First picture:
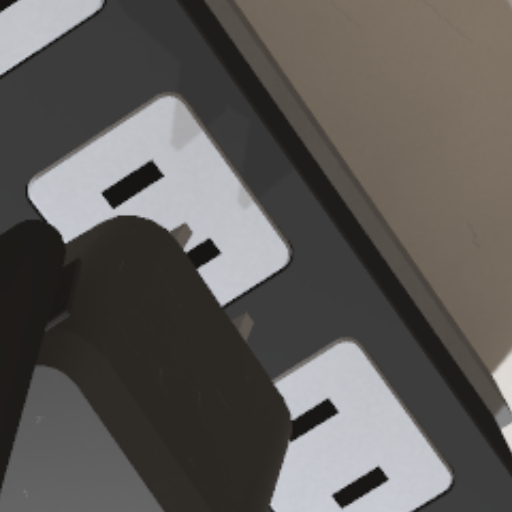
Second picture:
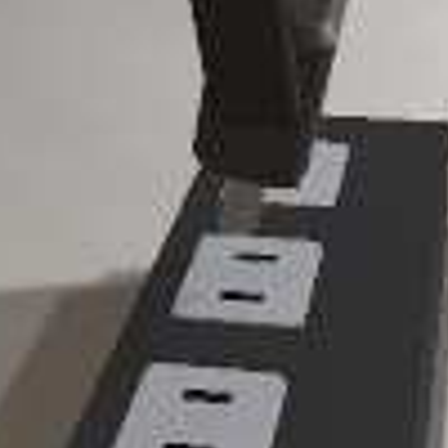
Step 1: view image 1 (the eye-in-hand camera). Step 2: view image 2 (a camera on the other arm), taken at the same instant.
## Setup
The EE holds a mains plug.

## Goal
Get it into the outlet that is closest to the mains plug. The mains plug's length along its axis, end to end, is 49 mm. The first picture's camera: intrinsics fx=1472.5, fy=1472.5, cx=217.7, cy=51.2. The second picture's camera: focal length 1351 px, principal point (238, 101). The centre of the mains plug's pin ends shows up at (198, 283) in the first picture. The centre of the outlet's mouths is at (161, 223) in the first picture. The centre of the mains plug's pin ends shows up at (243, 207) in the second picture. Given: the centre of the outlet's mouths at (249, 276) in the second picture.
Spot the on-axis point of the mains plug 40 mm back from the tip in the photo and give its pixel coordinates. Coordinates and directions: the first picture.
(104, 460)
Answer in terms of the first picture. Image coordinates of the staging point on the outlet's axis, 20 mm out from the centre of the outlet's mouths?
(173, 300)
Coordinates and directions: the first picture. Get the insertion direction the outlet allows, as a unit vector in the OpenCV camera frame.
[-0.10, -0.31, 0.95]
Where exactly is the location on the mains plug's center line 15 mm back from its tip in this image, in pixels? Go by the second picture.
(256, 141)
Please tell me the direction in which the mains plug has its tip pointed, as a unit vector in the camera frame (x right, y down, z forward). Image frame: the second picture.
[-0.14, 0.77, 0.62]
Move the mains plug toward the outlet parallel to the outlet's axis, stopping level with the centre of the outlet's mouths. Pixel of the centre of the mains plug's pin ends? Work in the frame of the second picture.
(244, 263)
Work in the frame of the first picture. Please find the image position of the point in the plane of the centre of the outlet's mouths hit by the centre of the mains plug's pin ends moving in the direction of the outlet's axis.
(190, 242)
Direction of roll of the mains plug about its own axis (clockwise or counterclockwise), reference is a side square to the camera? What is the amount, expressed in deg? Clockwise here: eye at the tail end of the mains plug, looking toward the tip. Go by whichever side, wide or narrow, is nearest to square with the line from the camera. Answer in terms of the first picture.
clockwise, 29.9°
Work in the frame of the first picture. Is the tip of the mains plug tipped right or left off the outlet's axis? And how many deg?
right, 16.4°
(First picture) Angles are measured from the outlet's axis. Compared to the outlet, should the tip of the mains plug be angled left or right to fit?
Left.
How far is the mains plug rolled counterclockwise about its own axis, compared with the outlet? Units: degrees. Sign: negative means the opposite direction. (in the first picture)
1.0
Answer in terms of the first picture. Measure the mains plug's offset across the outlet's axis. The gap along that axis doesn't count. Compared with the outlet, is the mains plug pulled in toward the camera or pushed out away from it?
Pushed out
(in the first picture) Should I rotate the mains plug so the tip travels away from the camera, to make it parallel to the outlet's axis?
no
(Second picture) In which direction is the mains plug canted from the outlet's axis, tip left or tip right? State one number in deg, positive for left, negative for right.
9.6
